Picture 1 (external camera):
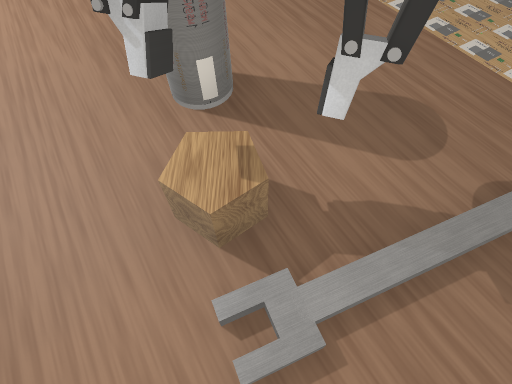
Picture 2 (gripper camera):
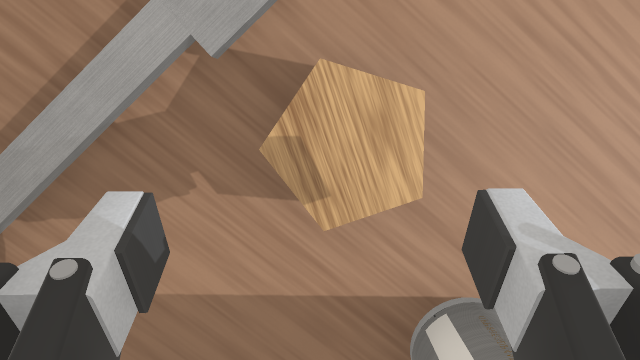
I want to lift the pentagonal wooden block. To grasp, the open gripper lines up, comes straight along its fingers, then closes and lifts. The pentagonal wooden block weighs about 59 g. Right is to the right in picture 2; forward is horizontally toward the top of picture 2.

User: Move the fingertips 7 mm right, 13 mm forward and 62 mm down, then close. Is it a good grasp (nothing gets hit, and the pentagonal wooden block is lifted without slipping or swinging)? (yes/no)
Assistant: yes
